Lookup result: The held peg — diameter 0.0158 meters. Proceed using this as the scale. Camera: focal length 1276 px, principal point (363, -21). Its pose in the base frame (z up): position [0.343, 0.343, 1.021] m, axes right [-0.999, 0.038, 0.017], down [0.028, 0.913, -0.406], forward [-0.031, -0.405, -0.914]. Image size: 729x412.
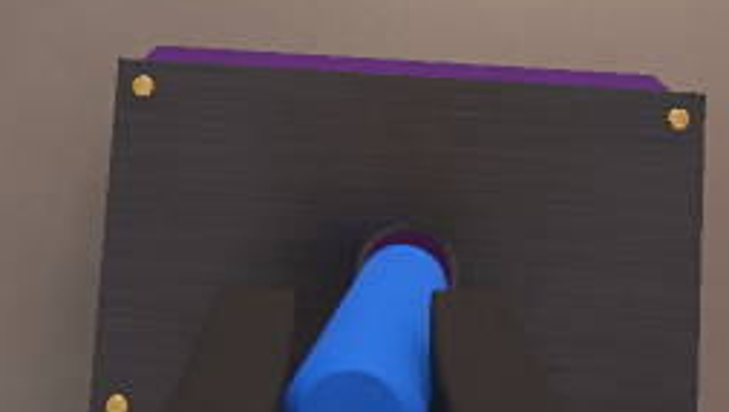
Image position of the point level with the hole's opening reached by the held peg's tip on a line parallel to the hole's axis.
(399, 274)
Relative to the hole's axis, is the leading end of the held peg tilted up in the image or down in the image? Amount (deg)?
3° up
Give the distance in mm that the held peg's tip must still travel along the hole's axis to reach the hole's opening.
Can't tell exactly when looking along the axis: roughly 7 to 34 mm. A look from the side would help.
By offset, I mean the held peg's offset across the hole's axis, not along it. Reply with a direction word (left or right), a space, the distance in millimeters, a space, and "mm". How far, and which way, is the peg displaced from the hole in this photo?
left 2 mm
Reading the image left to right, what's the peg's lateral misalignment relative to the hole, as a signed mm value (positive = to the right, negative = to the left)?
-2 mm
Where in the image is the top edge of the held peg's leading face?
(402, 254)
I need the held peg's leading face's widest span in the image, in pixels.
67
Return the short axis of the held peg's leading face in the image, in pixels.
65
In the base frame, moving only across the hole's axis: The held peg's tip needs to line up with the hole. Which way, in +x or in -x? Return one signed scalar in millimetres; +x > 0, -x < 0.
-2
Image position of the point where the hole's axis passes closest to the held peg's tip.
(411, 288)
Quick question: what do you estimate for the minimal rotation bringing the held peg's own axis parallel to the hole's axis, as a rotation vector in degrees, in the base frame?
[2, -5, 1]
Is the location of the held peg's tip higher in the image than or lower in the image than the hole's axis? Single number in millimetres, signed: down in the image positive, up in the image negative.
0
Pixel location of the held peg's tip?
(402, 287)
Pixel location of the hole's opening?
(407, 275)
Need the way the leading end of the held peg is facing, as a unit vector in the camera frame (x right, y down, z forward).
[0.09, 0.08, 0.99]
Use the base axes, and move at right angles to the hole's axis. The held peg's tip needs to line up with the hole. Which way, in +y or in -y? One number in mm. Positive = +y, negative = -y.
0
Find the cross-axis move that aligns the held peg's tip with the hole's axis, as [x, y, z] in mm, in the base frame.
[-1.6, 0.2, 0.0]
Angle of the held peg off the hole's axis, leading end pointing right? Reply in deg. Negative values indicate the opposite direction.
5
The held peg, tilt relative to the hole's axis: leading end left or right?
Right
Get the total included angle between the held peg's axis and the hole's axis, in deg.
6
